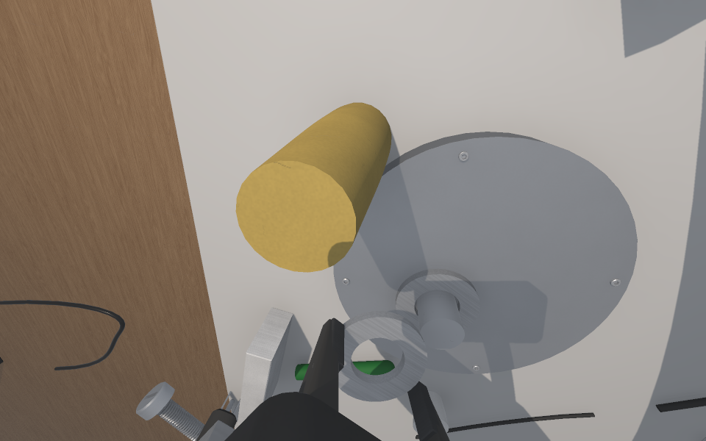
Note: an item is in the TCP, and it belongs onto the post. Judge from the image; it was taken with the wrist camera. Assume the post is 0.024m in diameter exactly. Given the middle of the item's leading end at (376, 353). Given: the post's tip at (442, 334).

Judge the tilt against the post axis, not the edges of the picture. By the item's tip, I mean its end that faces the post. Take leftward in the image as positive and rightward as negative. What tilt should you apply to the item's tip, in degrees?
-11°
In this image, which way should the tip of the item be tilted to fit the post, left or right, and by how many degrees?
Right, 11 degrees
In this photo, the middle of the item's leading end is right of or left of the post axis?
left
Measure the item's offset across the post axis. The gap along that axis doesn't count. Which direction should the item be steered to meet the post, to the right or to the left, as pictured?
It should be steered to the right.
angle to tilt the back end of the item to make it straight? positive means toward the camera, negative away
-11°
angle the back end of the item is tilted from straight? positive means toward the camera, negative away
+11°
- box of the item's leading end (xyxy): [328, 310, 424, 392]
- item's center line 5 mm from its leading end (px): (377, 360)
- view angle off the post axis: 49°
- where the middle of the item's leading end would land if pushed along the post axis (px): (378, 332)
